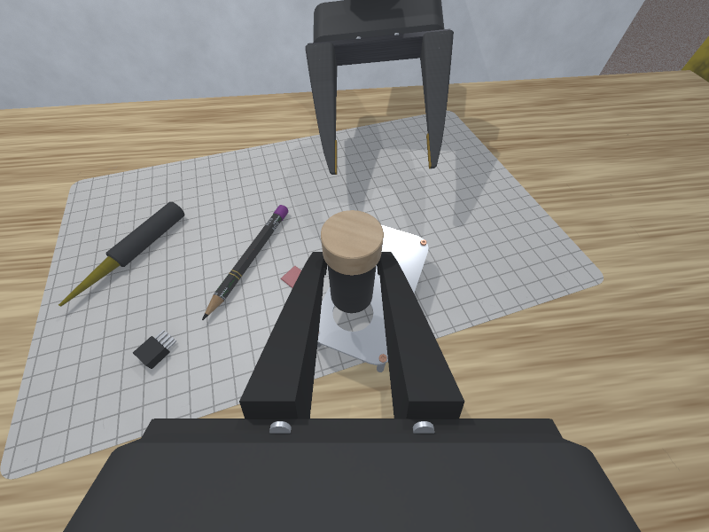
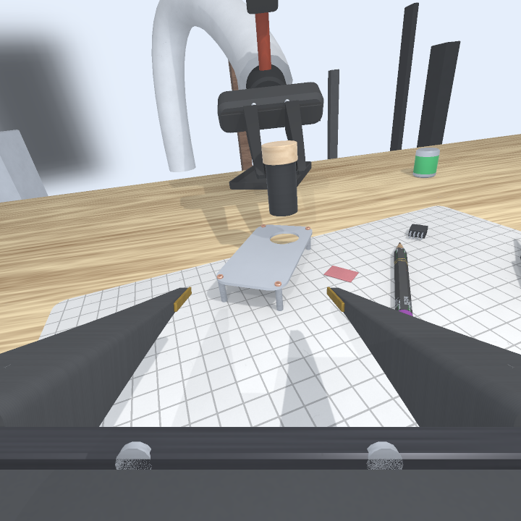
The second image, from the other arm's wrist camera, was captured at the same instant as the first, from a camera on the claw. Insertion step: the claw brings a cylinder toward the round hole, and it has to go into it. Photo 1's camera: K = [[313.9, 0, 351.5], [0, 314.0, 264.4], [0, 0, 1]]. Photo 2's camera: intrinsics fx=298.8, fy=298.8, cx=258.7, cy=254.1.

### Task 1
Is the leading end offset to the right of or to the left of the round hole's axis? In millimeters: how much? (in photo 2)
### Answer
0.9 mm right
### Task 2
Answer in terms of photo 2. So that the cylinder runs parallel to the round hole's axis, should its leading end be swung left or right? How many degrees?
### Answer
0 deg
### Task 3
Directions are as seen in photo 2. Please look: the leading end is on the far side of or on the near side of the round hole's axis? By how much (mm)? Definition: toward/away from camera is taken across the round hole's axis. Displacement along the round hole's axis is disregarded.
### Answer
0.4 mm to the far side
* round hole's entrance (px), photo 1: [353, 312]
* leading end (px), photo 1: [351, 294]
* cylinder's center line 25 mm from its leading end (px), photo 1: [351, 271]
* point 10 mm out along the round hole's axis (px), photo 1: [353, 305]
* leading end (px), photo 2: [283, 211]
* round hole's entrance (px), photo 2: [284, 237]
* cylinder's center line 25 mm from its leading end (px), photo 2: [281, 183]
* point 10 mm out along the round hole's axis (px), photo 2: [283, 227]
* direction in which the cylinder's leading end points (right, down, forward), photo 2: [0.10, 0.88, 0.47]
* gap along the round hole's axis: 26.0 mm
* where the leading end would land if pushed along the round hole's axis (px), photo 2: [285, 237]
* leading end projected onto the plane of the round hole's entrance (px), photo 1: [351, 312]
